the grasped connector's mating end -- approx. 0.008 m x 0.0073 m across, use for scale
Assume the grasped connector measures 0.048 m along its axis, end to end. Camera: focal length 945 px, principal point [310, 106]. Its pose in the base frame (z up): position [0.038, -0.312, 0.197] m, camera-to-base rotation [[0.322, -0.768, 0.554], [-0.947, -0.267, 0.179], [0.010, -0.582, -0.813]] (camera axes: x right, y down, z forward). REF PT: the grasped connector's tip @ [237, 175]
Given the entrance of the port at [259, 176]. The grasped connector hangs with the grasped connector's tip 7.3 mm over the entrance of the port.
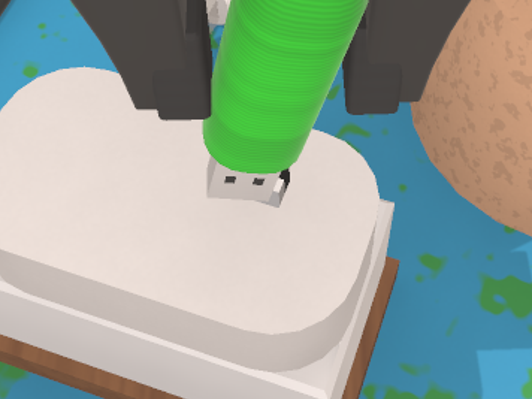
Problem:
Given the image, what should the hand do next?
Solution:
Tilt the grasped connector's tail end 11.4° left and 5.3° to the far side, pivoting on its tip. Twist it 21.3° clockwise, as seen from its tail end. Move the grasped connector 3.0 mm right and 3.9 mm to the far side. Then guide it straight in.
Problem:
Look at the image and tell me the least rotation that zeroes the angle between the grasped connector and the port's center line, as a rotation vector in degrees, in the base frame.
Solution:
[-13, 0, 0]
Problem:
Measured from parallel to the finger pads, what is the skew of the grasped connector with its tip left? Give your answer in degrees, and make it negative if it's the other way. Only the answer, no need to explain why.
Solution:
+11.8
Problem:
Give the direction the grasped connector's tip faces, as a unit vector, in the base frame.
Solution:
[0.00, 0.22, -0.98]
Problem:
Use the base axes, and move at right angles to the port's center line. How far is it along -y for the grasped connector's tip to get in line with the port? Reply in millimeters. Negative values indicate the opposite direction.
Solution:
+1.0
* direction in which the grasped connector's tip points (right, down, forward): [-0.22, 0.51, 0.83]
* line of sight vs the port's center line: 31.4°
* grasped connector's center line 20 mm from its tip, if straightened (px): [228, 82]
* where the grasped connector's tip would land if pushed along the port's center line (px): [240, 203]
